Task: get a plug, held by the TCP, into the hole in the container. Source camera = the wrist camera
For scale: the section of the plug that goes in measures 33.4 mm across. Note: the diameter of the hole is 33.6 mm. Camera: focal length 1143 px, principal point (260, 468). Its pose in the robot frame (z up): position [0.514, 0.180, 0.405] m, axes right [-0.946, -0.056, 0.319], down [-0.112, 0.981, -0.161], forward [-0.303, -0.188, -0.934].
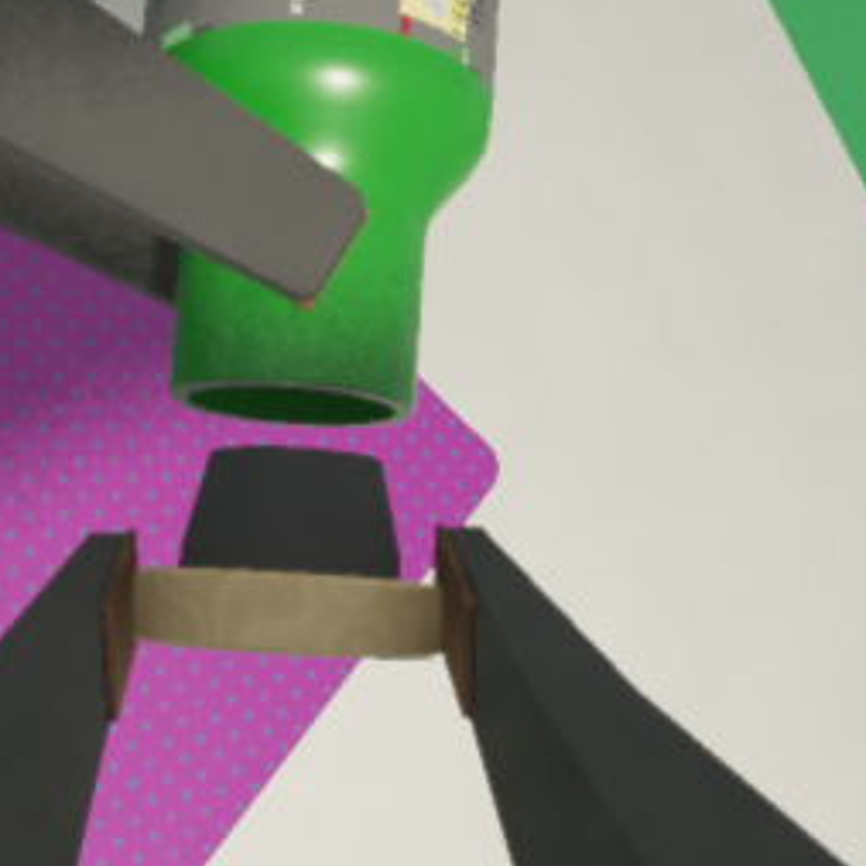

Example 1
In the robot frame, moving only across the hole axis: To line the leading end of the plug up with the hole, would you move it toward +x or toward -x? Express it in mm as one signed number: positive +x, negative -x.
-0.6
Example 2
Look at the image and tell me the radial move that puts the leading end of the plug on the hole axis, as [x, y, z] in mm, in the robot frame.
[-0.6, -0.4, -5.9]
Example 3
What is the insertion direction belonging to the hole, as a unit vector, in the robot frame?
[0.00, -1.00, 0.07]
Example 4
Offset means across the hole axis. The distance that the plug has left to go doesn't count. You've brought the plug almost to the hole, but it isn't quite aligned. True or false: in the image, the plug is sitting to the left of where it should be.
False
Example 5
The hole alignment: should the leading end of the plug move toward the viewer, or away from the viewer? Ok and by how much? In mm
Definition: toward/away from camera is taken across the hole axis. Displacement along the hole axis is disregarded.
Unclear from this view: somewhere between 2.0 mm toward and 11.0 mm away. I'd look again from closer, or from another side.
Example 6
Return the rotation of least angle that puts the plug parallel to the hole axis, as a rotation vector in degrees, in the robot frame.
[0, 0, -1]
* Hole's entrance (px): (290, 406)
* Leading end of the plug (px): (295, 458)
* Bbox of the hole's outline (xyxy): [186, 385, 396, 425]
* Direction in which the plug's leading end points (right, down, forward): [0.06, -0.99, 0.11]
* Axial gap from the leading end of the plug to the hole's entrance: 8.9 mm
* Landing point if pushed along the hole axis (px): (300, 401)
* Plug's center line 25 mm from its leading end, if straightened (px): (283, 621)
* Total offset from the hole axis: 6.0 mm
